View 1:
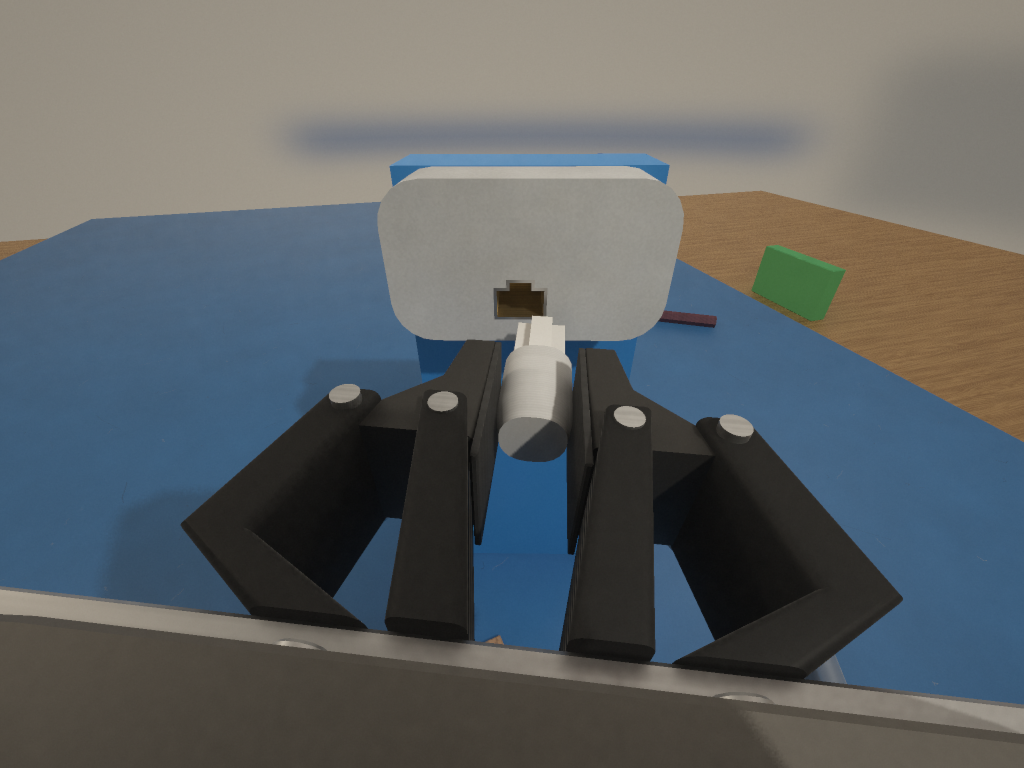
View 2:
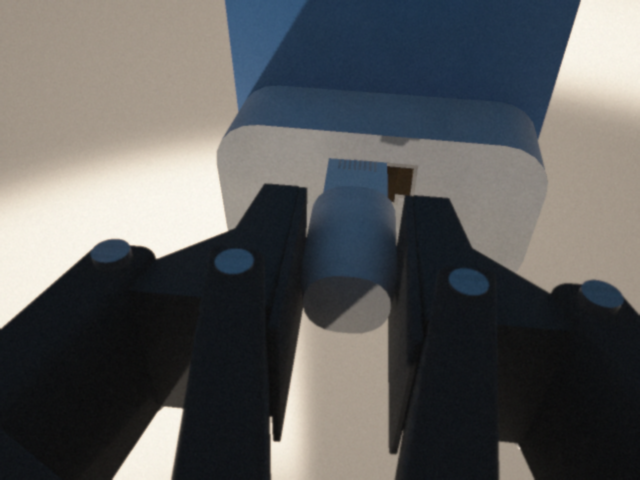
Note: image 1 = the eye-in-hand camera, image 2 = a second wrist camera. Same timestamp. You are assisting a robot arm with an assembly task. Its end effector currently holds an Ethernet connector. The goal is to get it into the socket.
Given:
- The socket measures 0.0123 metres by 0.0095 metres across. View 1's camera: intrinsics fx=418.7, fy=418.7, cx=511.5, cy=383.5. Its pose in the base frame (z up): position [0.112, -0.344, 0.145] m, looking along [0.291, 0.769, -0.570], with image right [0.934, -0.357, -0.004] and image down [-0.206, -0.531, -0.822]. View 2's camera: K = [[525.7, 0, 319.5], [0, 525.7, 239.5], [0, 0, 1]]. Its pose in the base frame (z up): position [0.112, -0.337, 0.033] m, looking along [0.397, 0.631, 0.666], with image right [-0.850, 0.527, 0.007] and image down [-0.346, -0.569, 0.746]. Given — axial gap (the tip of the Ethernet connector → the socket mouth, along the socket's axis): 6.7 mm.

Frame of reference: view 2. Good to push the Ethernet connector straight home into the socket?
Not yet. Tilt the Ethernet connector's tail end 4° left and 4° farther from the camera, pivoting on its tip. Shift the Ethernet connector 5.8 mm right and 4.9 mm farther from the camera. Then slide it straight in.
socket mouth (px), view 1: [520, 304]
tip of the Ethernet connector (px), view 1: [540, 334]
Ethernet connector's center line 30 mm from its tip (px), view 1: [534, 413]
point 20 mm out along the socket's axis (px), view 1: [520, 341]
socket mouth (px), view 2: [383, 179]
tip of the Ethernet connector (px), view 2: [356, 173]
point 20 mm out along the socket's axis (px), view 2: [374, 239]
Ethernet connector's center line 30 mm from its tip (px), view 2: [348, 272]
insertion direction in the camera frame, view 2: [0.18, -0.66, 0.73]
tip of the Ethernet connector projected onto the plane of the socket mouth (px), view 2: [360, 156]
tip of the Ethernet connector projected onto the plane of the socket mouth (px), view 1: [539, 323]
